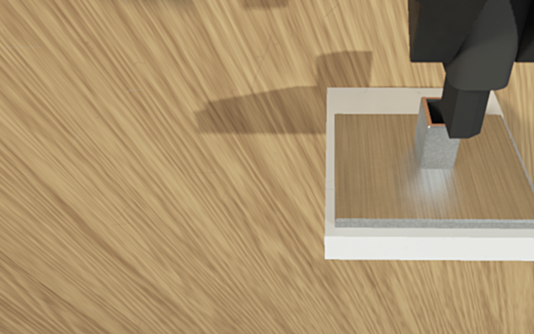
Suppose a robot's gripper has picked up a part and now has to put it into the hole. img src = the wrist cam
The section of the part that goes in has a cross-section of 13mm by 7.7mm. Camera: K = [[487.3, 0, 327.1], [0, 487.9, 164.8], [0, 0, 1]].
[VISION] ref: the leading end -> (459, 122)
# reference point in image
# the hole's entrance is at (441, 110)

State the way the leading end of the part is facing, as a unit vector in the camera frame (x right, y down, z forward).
[0.01, 0.75, 0.66]

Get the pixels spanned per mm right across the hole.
3.1

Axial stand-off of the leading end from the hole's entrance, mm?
21 mm

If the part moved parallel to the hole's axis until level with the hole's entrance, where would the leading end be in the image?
(445, 184)

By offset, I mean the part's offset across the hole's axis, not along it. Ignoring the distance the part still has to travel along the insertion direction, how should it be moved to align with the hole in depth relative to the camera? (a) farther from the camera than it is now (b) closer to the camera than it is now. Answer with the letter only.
a

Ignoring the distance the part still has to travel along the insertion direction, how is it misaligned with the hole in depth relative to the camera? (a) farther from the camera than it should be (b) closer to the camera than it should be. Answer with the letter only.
b
